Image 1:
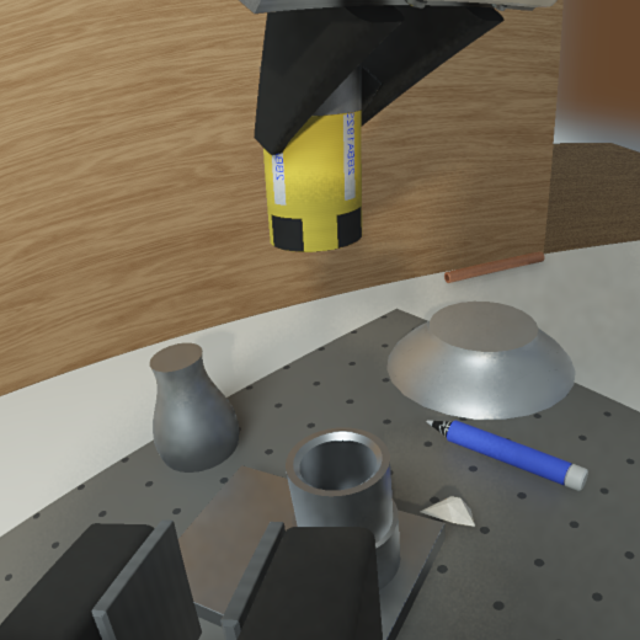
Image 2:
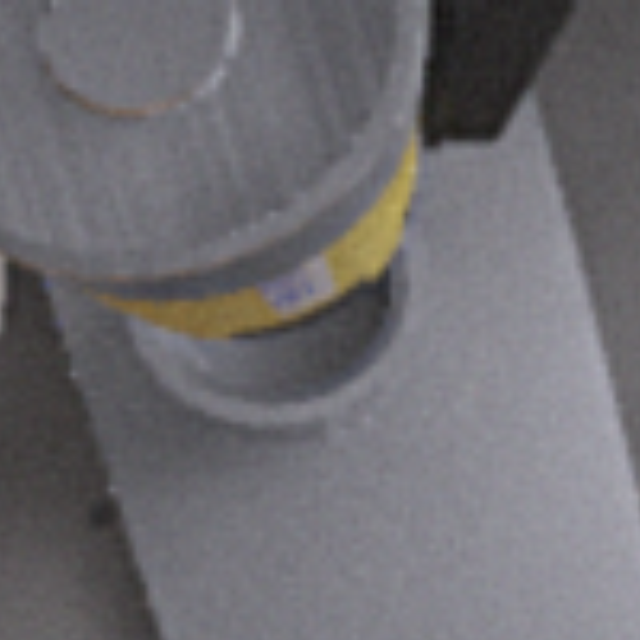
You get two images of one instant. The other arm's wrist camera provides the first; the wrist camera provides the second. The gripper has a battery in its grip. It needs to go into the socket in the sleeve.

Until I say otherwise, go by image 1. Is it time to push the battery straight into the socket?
Yes. It's lined up and straight, so guide it straight in.
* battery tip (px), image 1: x=316, y=237
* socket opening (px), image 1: x=337, y=459
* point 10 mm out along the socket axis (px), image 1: x=334, y=437
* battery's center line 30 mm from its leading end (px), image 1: x=311, y=133
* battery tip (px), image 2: x=238, y=186
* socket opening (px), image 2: x=277, y=287
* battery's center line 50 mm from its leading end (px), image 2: x=140, y=35
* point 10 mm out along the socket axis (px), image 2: x=275, y=279
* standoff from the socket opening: 81.4 mm
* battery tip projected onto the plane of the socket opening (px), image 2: x=272, y=285
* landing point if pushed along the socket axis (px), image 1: x=339, y=459
